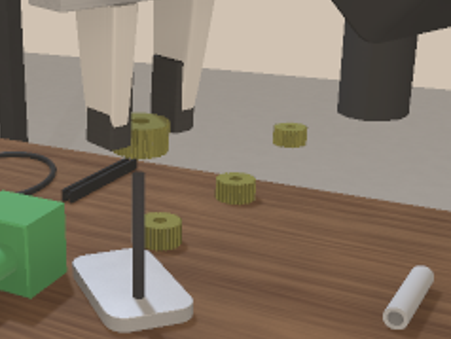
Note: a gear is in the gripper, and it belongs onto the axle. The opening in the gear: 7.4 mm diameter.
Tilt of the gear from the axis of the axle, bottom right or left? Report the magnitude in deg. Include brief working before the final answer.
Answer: Bottom at (139, 149)
10 mm back along its center line: (140, 126)
If it were straight, that would be at (139, 125)
The difference has a component of 1.0 px right
At about 2.51 px/mm, that's 1.0 / 2.51 = 0.4 mm
Its upper end leans asin(0.4 / 10) = 2° that way, so its bottom points left
Answer: left, 2 degrees
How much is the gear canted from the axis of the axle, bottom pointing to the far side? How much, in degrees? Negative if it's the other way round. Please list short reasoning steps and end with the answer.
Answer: If it were straight, the gear would be seen about 72° from end-on
It's seen about 70° from end-on
Its upper end leans 72 - 70 = 2° to the near side, so its bottom points to the far side
Answer: +2
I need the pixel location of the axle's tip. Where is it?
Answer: (138, 173)
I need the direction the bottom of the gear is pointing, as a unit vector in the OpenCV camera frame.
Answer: [0.00, 0.92, 0.39]
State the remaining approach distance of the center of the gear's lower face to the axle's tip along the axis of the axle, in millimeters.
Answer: 10.5 mm
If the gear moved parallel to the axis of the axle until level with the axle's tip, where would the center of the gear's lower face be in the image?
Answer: (139, 173)
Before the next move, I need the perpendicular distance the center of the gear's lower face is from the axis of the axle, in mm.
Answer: 0.7 mm
